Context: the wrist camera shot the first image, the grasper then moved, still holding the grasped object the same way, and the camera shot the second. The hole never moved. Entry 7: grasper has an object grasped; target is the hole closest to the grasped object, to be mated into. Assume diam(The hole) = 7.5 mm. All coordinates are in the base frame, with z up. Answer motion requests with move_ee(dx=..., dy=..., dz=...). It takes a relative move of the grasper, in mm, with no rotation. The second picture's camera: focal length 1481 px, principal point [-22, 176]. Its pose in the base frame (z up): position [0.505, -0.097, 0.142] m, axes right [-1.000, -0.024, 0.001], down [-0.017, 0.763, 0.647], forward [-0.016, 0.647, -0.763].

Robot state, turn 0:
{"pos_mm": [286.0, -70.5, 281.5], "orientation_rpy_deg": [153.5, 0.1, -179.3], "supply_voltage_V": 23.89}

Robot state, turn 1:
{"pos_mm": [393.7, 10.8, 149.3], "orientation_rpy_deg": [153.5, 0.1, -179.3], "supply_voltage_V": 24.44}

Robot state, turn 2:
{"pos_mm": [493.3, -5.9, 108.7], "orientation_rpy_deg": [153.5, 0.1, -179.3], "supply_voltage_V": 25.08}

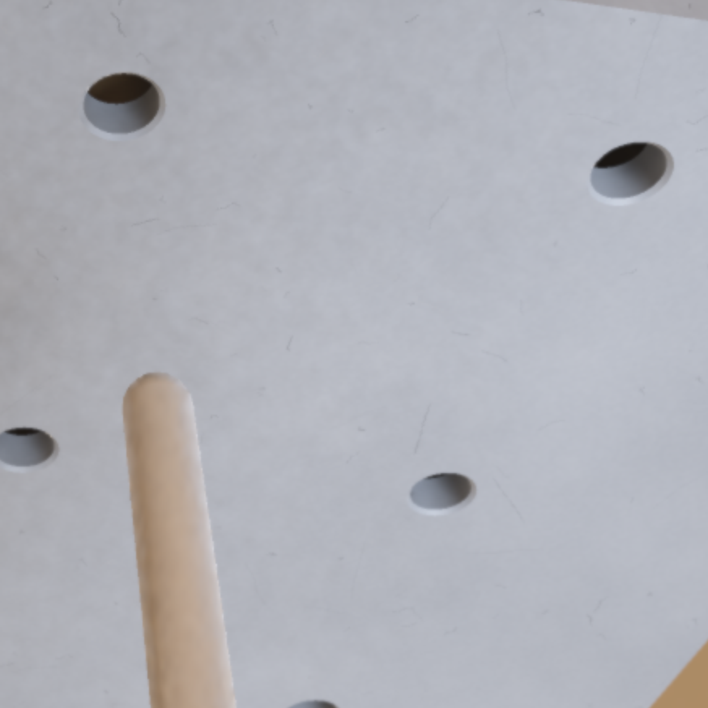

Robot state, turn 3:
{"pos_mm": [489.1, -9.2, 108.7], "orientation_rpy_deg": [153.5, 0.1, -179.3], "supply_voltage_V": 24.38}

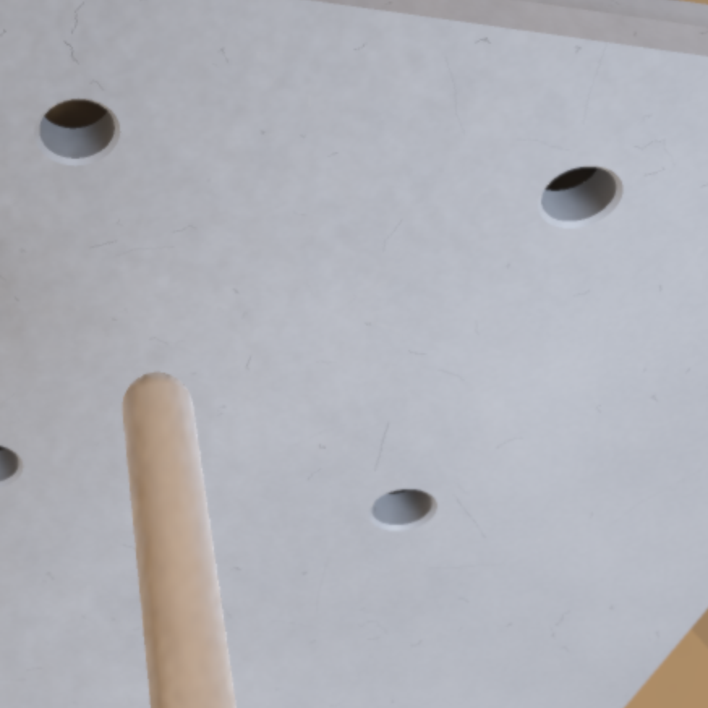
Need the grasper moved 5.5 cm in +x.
move_ee(dx=55.0, dy=0.0, dz=0.0)
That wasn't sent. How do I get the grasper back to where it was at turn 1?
move_ee(dx=-95.4, dy=20.0, dz=40.6)
